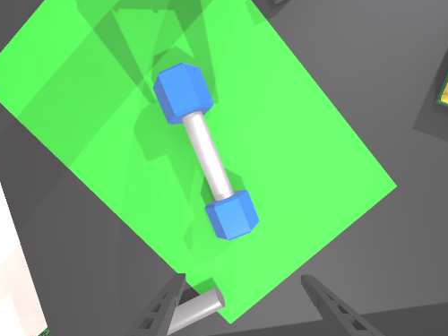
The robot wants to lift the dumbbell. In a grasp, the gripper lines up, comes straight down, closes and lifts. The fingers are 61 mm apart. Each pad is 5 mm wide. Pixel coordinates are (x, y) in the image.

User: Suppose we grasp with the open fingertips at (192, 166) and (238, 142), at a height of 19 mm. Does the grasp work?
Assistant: Yes.
